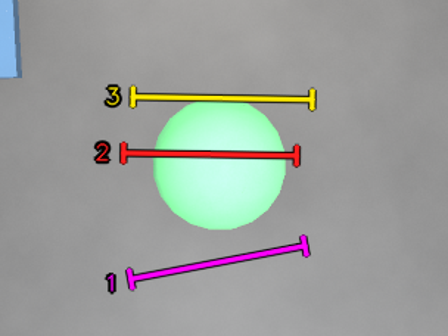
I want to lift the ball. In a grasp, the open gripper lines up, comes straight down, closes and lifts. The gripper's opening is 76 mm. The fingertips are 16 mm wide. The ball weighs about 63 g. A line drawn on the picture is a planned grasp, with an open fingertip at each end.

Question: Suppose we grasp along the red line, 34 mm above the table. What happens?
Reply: It's held firmly, and lifts cleanly.
